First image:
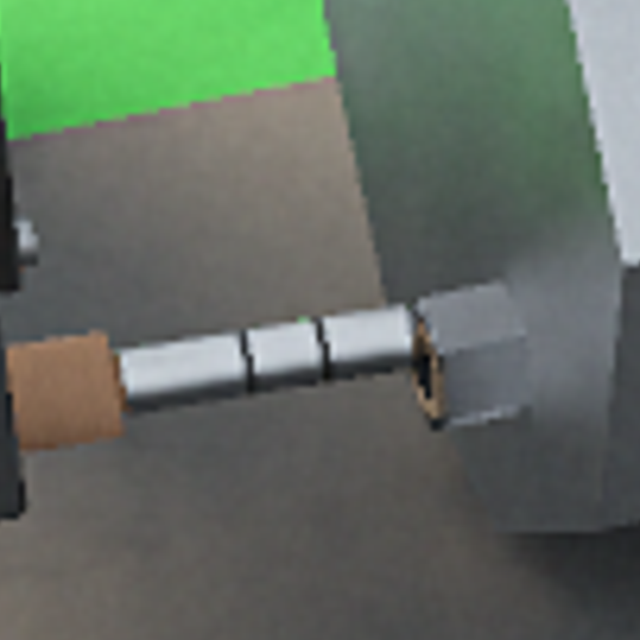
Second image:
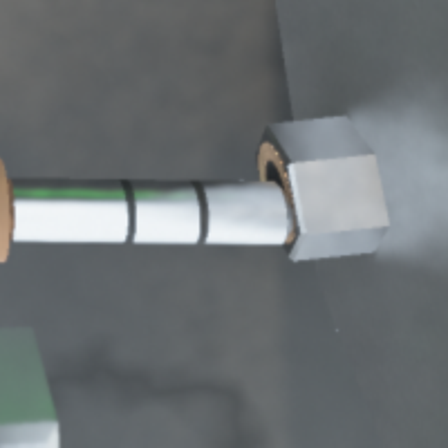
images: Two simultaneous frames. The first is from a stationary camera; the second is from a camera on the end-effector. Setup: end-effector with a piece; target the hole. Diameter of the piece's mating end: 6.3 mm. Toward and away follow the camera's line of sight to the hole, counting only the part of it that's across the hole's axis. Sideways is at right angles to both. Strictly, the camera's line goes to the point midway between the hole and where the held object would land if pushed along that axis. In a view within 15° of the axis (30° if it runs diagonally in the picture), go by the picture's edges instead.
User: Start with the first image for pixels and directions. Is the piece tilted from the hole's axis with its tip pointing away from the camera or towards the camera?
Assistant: towards
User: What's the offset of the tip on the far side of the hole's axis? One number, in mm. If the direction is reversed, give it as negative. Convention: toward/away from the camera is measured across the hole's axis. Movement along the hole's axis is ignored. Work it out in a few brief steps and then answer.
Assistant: The first image: tip at (415, 335), hole at (423, 366)
The second image: tip at (284, 212), hole at (276, 192)
Let g be the gap along the axis, d the offset away from the first image's camera, and s the offset downward in the first image
s ≈ -3.1 mm
In the first image it looks 0.1 mm out along the axis: 0.96 g + 0.27 d = 0.1
In the second image it looks 2.1 mm across the axis (down is positive): -0.96 d - 0.27 s = 2.1
Solving: g = 0.5 mm, d = -1.3 mm
So: -1.3
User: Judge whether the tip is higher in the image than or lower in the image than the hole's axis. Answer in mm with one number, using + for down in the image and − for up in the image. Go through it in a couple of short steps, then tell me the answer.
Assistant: Tip at (415, 335), hole at (423, 366)
Gap along the axis ≈ 0.5 mm
Pushed straight in, it lands at (420, 334)
Its miss has a component of 31.9 px up in the image
Scale that way ≈ 10.24 px/mm
Offset = 31.9 / 10.24 = 3.1 mm
So: -3.1
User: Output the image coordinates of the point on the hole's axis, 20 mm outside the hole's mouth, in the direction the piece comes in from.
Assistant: (229, 408)
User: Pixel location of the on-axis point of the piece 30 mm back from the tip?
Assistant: (113, 384)
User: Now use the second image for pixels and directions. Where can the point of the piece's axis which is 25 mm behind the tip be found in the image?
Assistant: (48, 209)
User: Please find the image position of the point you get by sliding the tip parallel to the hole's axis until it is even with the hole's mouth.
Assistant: (288, 212)
